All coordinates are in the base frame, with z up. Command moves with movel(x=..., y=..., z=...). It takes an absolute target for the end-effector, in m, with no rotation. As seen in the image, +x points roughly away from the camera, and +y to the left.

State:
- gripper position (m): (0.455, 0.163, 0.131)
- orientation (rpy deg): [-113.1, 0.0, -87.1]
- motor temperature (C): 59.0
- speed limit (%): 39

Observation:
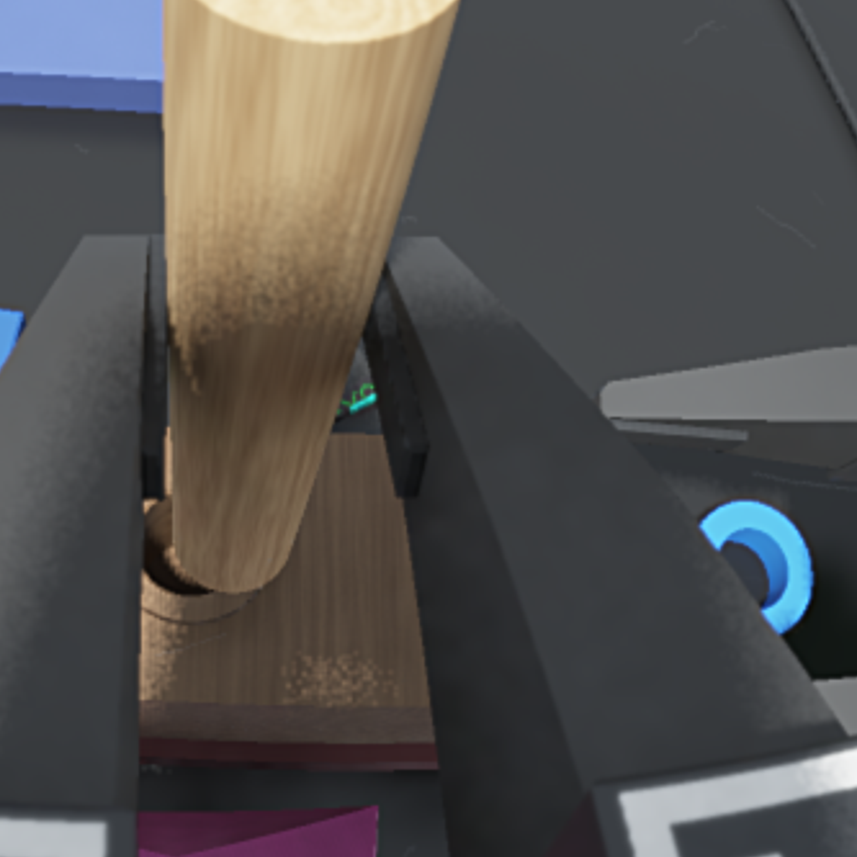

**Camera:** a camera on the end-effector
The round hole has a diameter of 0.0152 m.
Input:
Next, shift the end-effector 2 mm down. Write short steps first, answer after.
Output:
Now at (0.455, 0.163, 0.131)
Move by (0.000, 0.000, -0.002)
x: 0.455 + 0.000 = 0.455
y: 0.163 + 0.000 = 0.163
z: 0.131 - 0.002 = 0.129
Answer: movel(x=0.455, y=0.163, z=0.129)
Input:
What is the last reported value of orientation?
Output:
[-113.1, 0.0, -87.1]
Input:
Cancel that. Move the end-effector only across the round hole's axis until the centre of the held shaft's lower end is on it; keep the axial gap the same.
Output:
movel(x=0.458, y=0.168, z=0.131)
